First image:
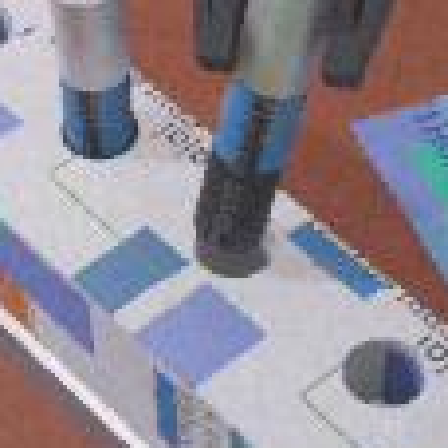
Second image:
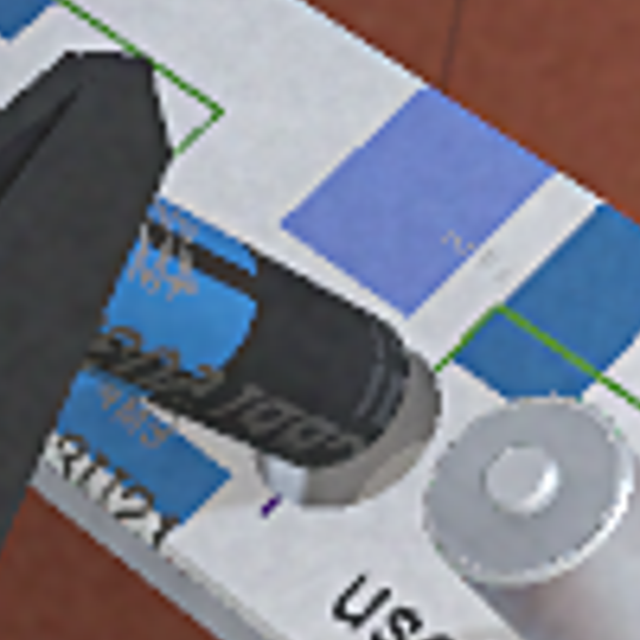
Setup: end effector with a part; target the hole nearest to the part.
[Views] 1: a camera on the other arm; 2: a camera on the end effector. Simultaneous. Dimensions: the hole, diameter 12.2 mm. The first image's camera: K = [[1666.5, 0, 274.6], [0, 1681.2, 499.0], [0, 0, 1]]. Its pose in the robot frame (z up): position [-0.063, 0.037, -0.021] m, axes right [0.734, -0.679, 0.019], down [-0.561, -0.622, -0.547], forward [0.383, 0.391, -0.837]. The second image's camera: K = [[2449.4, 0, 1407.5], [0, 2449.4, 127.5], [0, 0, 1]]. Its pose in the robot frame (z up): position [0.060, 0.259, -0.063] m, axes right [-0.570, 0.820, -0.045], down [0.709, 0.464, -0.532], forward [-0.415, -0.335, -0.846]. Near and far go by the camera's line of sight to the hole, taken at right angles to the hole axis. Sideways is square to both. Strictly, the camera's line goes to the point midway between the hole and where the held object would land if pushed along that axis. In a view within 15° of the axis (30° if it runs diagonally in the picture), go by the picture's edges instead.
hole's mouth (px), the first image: (235, 245)
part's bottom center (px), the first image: (228, 228)
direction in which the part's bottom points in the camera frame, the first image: [-0.23, 0.61, 0.76]
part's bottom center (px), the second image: (337, 391)
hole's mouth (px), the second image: (347, 422)
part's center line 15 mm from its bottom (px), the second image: (179, 312)
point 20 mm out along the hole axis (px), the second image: (205, 274)
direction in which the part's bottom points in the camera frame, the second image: [0.23, 0.40, 0.89]
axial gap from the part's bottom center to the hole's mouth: 4 mm
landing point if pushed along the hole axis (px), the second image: (362, 417)
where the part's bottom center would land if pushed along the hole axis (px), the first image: (228, 246)
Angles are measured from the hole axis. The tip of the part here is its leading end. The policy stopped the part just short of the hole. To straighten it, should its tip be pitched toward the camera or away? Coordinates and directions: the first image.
Its tip should be pitched away from the camera.
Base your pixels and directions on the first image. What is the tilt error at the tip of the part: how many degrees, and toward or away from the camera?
5° toward the camera
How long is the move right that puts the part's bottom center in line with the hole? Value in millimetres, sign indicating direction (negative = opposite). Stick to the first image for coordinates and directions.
1
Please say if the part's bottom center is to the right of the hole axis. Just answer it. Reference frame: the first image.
no
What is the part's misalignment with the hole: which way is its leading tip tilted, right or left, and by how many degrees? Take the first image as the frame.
Left, 12 degrees
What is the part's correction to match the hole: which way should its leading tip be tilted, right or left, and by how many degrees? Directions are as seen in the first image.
Right, 12 degrees
